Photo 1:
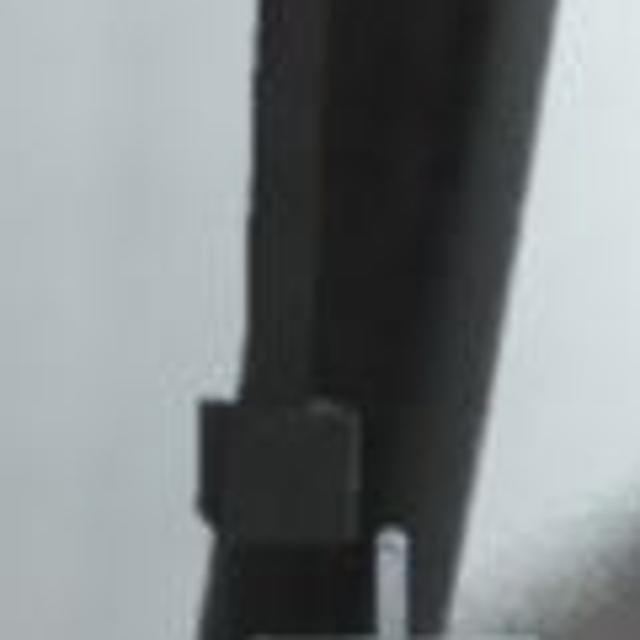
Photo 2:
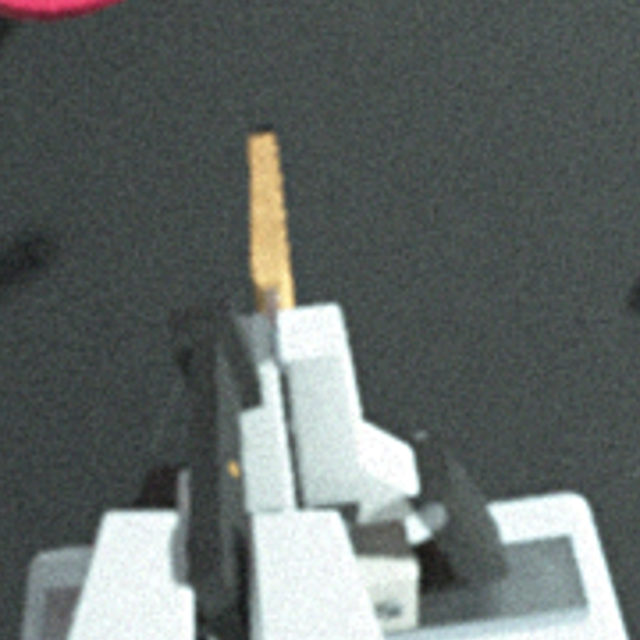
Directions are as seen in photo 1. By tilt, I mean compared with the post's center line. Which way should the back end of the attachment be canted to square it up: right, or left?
It should be canted left.
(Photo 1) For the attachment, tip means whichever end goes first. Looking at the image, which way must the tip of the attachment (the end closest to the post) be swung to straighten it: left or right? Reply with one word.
right
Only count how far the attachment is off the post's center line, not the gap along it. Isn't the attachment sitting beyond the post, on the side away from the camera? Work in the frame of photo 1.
Yes
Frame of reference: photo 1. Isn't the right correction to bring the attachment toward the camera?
Yes
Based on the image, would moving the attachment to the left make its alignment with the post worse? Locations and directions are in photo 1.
Yes
